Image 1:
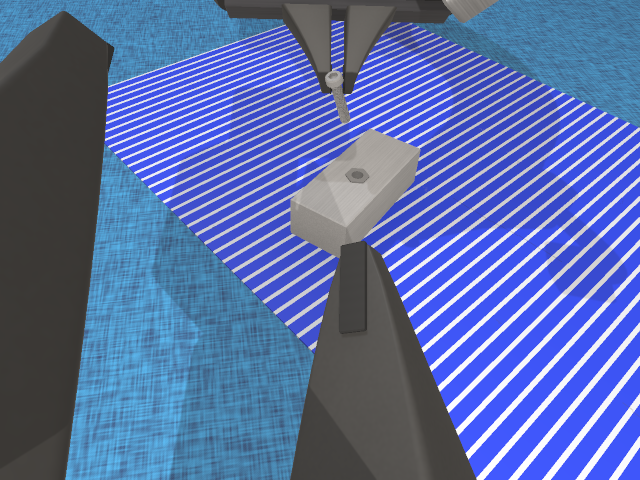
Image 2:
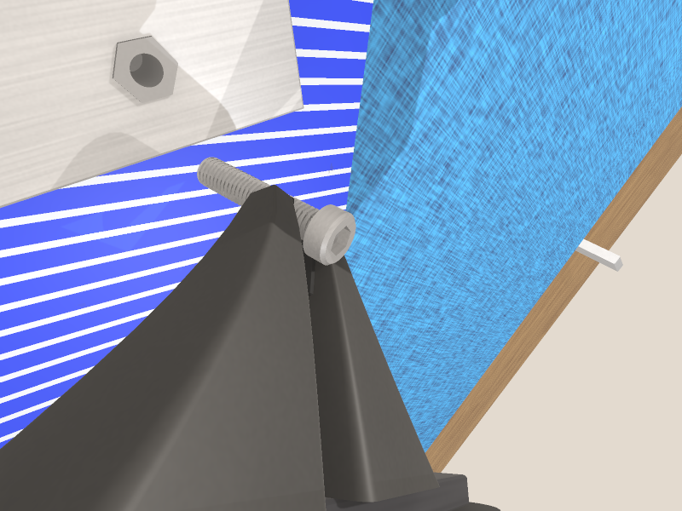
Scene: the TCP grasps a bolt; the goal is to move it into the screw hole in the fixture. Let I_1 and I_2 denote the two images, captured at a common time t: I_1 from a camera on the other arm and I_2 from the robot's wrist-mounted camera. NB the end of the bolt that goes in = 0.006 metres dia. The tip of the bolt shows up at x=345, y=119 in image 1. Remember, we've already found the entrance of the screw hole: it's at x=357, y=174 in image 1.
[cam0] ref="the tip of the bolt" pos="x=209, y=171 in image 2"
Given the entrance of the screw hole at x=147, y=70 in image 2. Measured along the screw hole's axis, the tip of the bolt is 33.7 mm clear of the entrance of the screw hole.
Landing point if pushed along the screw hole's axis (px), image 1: x=342, y=166
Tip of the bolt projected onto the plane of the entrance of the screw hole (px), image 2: x=159, y=123
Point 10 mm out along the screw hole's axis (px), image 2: x=159, y=79
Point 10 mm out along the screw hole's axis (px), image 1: x=358, y=161
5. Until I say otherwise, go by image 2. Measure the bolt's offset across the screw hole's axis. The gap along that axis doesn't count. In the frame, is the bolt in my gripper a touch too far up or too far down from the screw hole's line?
down
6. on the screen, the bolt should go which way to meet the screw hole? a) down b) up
b
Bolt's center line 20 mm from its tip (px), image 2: x=285, y=211
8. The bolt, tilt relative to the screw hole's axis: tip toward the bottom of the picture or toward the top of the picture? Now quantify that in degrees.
6° up
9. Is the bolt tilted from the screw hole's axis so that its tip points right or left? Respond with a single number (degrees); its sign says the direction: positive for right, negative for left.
-18
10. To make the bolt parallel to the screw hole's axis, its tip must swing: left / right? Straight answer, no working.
Right
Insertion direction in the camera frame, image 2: [-0.58, -0.49, 0.65]
